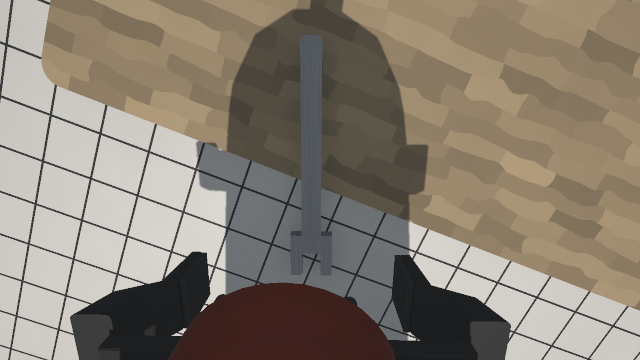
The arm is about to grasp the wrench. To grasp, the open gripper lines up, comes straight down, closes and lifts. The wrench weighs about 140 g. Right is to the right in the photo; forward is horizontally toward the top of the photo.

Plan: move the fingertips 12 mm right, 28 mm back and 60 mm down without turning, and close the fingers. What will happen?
The fingers miss it, and close on air.

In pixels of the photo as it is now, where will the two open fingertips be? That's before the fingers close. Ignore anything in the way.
[263, 262] and [388, 264]

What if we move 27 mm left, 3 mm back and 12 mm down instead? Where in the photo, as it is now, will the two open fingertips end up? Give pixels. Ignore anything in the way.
[165, 265] and [333, 268]

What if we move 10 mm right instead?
[229, 273] and [414, 276]

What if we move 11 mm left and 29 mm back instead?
[190, 327] and [365, 330]

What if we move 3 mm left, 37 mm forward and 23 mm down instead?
[212, 181] and [381, 183]

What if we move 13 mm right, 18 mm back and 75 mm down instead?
[268, 239] and [387, 241]

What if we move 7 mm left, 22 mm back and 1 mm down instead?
[199, 313] and [374, 316]

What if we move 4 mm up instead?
[205, 277] and [394, 280]

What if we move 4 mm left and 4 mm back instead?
[201, 280] and [383, 283]
